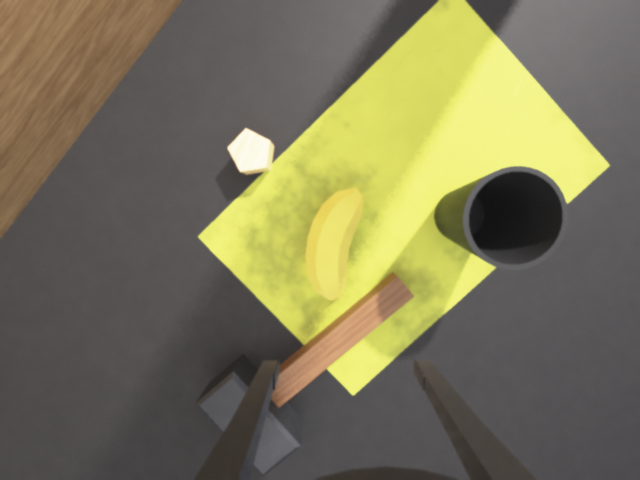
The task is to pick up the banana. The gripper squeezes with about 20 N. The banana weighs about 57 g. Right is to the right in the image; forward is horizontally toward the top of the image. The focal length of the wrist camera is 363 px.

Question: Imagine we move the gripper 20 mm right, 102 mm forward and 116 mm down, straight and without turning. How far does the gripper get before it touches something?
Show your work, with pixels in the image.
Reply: Path of the gripper's tip: (346, 365) to (363, 171)
Height above the table: 152 mm to 36 mm
Nothing is in the way.
Answer: All the way

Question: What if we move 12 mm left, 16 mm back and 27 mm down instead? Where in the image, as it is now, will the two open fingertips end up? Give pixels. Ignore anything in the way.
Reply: (263, 373) and (378, 373)

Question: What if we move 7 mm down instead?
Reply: (281, 359) and (409, 359)

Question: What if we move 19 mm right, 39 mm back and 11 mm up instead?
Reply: (318, 460) and (458, 460)

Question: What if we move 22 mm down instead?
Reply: (284, 347) and (403, 347)
